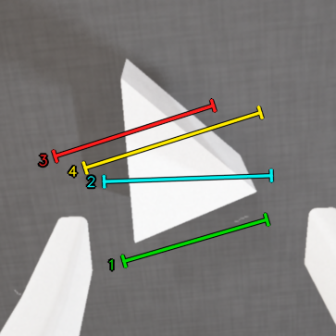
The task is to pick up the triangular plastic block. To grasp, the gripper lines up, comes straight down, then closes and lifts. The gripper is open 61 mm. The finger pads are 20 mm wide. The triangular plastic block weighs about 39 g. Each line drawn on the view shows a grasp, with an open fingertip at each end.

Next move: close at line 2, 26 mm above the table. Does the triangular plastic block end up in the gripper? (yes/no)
yes
